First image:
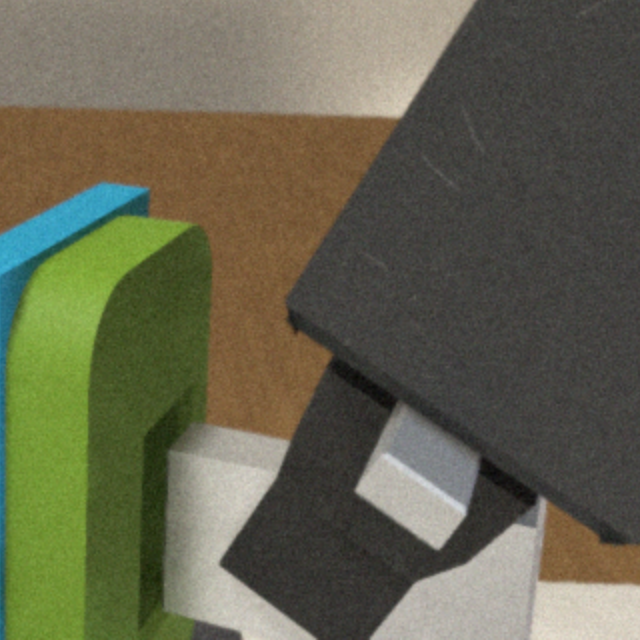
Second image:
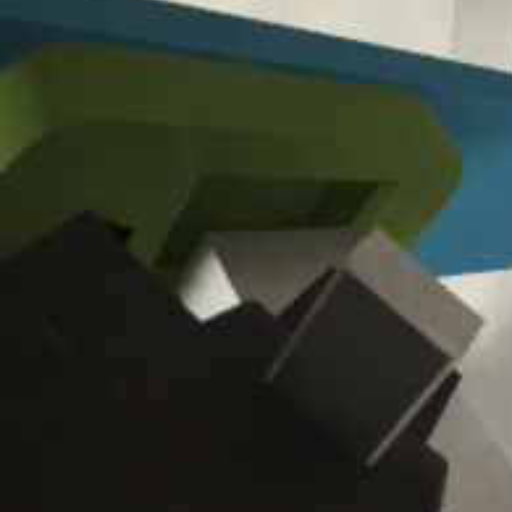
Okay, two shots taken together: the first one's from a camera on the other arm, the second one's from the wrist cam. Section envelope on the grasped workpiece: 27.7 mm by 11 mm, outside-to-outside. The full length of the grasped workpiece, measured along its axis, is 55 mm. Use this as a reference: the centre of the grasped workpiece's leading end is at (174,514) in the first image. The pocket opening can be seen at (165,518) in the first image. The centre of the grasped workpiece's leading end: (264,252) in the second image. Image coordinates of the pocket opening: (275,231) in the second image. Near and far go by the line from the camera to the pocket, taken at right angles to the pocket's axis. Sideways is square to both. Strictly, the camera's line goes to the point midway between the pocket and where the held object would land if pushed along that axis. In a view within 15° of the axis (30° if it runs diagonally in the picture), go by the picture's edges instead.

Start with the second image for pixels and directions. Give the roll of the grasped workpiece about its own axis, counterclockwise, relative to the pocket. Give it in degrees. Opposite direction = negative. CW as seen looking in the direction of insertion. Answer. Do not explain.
0
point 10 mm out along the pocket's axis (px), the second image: (305,285)
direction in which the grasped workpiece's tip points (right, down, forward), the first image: [-0.92, -0.11, 0.37]
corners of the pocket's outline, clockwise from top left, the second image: (204,185), (387,189), (332,266), (155,279)
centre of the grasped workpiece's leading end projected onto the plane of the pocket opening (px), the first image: (161,511)
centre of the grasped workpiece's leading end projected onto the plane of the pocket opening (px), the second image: (258,240)
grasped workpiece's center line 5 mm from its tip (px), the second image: (279,279)
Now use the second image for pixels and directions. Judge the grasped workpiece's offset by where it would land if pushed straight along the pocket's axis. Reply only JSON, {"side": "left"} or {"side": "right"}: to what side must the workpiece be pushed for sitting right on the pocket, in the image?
{"side": "right"}
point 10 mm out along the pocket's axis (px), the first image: (224,532)
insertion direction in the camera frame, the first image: [-0.92, -0.11, 0.37]
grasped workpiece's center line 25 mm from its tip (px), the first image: (327,550)
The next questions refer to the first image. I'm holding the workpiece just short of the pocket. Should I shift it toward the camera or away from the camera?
I should shift it away from the camera.
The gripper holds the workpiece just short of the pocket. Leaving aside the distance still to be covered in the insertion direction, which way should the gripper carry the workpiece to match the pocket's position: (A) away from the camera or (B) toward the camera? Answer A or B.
A
